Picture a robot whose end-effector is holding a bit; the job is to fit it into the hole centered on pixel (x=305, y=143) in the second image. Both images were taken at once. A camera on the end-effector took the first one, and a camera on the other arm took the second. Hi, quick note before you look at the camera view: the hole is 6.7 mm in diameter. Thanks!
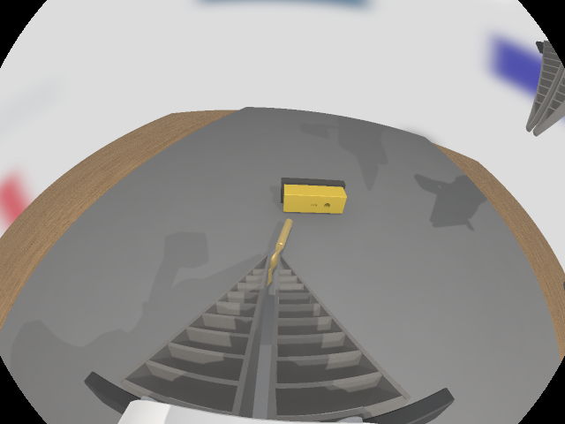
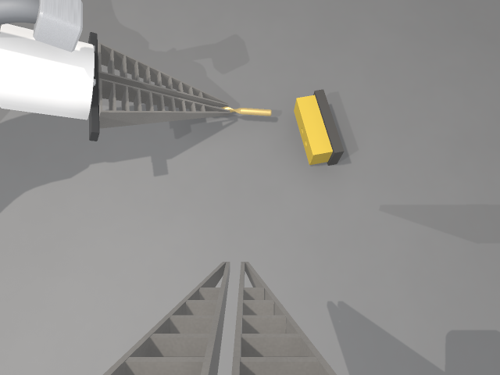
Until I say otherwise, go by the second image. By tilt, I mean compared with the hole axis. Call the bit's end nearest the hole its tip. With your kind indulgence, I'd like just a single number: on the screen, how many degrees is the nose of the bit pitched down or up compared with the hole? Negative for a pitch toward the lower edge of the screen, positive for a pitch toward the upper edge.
-13.6°
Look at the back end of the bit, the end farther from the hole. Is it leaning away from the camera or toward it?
Away
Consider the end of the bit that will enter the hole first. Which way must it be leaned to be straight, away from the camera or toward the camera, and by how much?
Away from the camera, 7.2°
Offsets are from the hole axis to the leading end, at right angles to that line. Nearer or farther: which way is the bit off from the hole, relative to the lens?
Farther
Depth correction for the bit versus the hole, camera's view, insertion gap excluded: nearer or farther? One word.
nearer
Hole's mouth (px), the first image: (327, 205)
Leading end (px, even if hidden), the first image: (289, 221)
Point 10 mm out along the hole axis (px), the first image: (328, 211)
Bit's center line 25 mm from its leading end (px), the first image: (282, 240)
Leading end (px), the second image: (271, 112)
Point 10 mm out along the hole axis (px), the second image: (296, 144)
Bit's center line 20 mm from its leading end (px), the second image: (251, 111)
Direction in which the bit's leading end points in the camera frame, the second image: [1.00, 0.07, -0.02]
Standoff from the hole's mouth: 26.0 mm
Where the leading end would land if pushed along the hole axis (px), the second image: (296, 108)
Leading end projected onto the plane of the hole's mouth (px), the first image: (288, 203)
